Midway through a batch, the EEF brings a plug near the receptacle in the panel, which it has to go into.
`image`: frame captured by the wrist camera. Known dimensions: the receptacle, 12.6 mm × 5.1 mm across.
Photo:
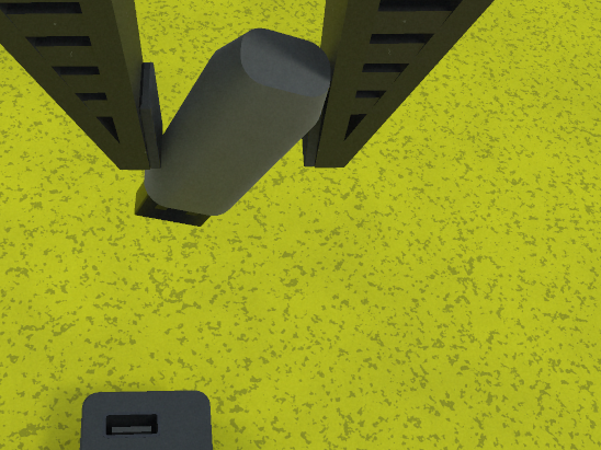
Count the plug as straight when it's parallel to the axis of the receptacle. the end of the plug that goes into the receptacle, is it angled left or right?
left
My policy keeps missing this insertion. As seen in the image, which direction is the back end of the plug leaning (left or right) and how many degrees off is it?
Right, 14 degrees
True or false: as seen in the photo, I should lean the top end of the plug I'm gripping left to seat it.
True
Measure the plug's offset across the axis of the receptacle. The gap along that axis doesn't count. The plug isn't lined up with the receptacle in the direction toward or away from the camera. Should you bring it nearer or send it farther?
Nearer
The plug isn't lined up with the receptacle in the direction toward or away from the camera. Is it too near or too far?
Too far
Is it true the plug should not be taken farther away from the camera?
Yes
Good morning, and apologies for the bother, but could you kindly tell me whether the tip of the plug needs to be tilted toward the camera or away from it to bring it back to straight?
Toward
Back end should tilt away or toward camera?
away
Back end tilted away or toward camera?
toward
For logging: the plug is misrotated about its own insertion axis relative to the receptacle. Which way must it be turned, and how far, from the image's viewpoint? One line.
counterclockwise 3 degrees
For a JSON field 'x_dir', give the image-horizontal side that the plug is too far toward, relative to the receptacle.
right
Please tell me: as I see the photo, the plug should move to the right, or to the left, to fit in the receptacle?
To the left
